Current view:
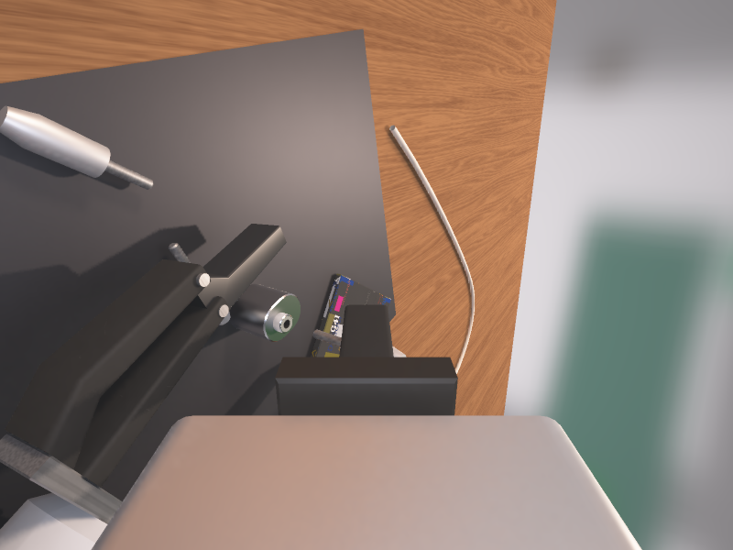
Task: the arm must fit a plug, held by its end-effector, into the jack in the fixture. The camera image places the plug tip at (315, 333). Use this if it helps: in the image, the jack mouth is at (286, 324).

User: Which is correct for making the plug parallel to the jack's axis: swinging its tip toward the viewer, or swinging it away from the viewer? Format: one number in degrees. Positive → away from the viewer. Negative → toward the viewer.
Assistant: 0

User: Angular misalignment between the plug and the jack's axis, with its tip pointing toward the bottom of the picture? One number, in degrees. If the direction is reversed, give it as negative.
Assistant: 0

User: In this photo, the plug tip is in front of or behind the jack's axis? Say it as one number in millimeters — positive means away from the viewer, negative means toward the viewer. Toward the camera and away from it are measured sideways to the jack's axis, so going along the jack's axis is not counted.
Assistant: 0.1
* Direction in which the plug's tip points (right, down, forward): [-0.84, -0.19, 0.51]
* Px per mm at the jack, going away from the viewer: 1.4
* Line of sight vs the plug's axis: 54 deg
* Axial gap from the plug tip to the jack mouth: 17.1 mm
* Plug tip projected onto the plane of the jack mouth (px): (286, 324)
